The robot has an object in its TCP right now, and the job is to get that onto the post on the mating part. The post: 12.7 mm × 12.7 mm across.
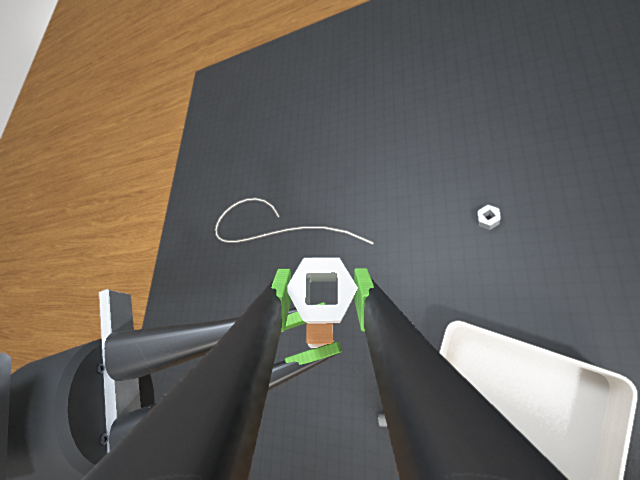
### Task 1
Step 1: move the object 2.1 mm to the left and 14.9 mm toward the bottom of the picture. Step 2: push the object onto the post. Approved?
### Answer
Not yet. Tilt the object's rear end 3° to the right, pivoting on its leading end. Then make that move, and guide it straight on.
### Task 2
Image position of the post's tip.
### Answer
(319,329)
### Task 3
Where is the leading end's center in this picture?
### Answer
(323,295)
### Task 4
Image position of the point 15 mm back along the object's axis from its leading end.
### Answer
(322,290)
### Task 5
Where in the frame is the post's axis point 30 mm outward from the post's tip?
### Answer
(318,326)
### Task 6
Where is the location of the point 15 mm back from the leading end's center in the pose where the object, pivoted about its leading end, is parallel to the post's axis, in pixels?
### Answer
(323,290)
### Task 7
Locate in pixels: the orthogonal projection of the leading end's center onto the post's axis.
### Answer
(319,328)
